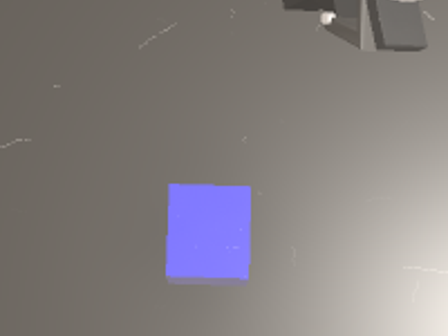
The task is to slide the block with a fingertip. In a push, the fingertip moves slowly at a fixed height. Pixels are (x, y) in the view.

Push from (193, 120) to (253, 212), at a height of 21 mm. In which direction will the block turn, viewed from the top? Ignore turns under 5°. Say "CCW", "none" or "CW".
CW
